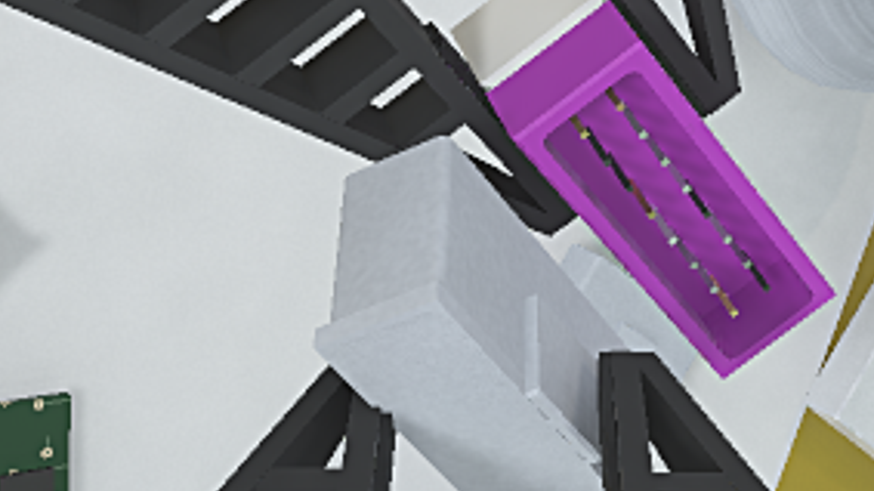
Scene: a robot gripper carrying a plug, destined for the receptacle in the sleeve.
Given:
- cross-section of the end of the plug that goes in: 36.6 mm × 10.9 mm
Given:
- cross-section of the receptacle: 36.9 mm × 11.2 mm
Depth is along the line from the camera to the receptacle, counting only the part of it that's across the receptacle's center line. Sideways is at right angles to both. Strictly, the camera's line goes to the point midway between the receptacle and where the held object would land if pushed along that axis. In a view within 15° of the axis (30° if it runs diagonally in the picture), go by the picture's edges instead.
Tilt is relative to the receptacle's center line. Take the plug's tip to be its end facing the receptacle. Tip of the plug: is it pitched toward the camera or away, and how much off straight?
Toward, 4°
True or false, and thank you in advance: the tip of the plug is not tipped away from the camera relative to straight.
True
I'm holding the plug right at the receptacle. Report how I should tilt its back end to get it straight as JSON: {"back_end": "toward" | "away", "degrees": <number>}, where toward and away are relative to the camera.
{"back_end": "toward", "degrees": 4}
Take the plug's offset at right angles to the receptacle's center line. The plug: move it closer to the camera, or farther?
Farther
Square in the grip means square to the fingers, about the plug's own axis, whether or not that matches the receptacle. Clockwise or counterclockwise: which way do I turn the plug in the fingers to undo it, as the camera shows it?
clockwise
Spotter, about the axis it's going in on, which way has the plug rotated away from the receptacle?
Clockwise
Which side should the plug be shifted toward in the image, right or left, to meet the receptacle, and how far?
Right, 17.4 mm
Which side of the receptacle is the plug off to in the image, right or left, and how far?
Left, 17.4 mm
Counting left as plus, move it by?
-17.4 mm
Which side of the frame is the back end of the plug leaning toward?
Left
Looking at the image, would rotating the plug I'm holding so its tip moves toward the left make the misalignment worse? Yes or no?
No
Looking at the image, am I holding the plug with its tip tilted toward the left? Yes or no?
No
